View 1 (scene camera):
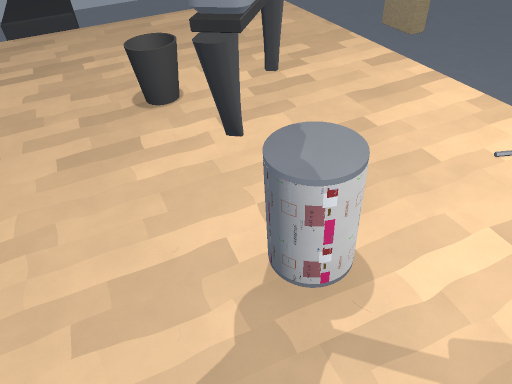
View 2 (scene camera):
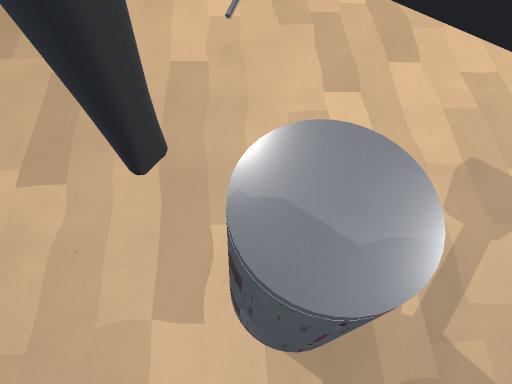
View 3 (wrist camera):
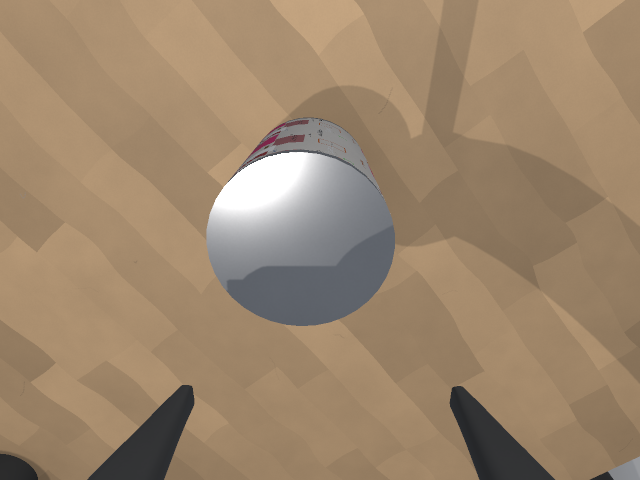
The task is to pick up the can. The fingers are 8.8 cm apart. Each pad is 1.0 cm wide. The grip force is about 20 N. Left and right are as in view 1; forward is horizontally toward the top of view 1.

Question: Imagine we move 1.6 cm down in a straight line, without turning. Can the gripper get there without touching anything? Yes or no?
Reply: Yes
